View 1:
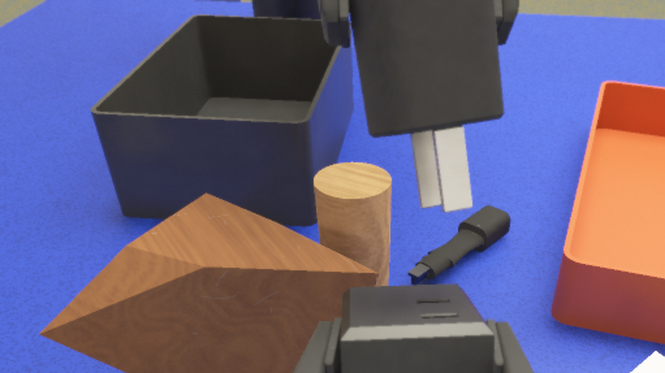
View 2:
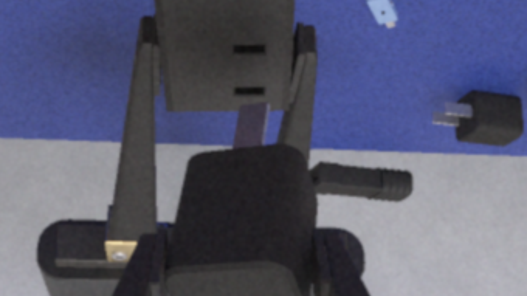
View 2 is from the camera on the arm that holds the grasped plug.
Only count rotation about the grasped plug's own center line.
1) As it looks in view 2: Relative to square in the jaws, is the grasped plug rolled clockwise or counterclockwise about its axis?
Counterclockwise

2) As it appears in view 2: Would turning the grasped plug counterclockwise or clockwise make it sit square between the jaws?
Clockwise
